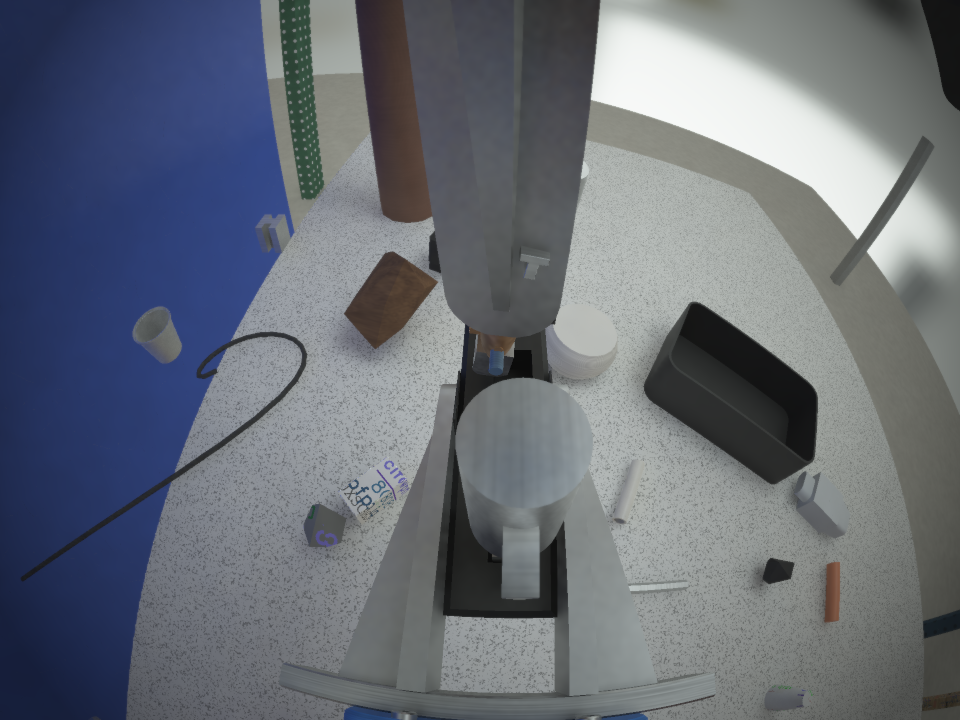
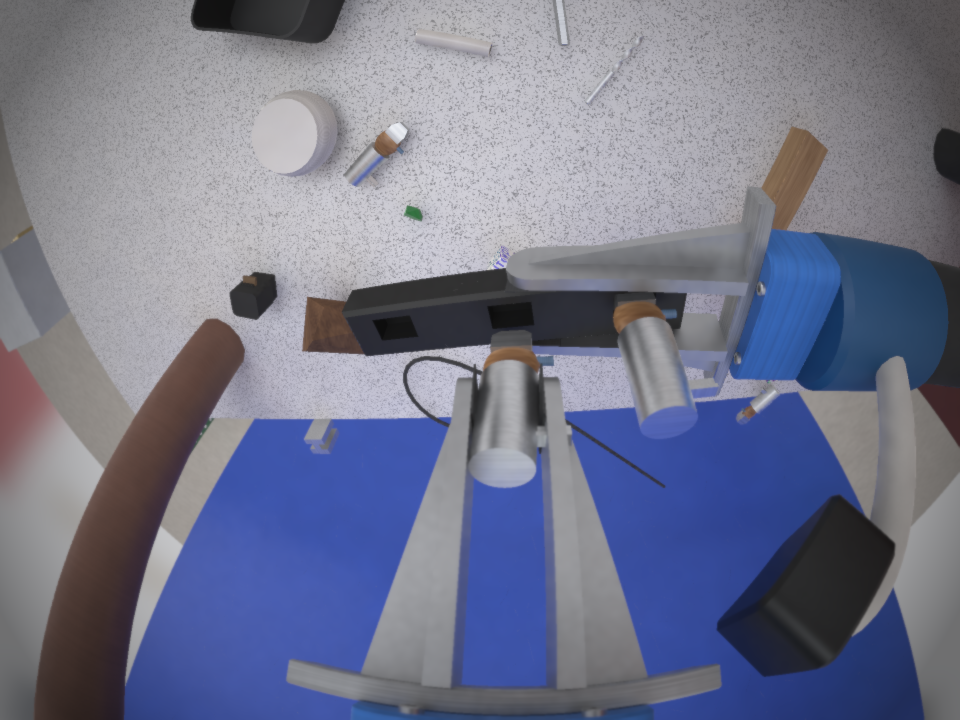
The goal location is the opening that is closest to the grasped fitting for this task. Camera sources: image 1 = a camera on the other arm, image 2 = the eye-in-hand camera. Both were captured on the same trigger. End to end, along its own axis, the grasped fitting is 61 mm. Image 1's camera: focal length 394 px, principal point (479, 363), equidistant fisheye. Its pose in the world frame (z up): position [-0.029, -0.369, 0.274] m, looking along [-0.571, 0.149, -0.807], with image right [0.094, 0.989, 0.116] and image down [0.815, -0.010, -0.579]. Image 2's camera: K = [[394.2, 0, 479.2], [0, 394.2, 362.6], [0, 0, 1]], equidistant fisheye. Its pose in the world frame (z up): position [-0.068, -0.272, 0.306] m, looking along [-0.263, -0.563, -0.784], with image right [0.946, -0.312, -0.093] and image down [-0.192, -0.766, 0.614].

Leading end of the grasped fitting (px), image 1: (488, 362)
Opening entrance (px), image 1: (513, 371)
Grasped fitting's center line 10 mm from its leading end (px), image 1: (494, 340)
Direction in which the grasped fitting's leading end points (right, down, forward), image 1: [-0.15, 0.59, 0.80]
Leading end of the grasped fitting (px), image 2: (513, 337)
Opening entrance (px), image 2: (511, 315)
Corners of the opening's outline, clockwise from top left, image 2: (487, 306), (531, 301), (534, 325), (492, 329)
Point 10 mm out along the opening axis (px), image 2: (510, 334)
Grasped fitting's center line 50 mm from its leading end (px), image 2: (504, 437)
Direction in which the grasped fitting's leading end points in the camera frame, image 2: [0.11, -0.59, 0.80]
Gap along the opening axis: 4.0 mm
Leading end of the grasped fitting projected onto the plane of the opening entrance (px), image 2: (513, 329)
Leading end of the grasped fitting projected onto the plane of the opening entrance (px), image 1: (488, 371)
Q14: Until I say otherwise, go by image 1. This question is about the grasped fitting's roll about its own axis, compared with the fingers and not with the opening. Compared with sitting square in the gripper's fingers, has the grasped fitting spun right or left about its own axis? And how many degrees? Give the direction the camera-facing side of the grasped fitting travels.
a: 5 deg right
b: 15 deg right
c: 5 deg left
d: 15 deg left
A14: a
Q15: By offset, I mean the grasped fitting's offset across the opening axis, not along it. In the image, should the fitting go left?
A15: No
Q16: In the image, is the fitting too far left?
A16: Yes
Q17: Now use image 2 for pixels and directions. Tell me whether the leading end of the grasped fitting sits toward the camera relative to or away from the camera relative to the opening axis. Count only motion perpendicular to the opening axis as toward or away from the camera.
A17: Away
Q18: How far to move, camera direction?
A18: 6.9 mm toward the camera.
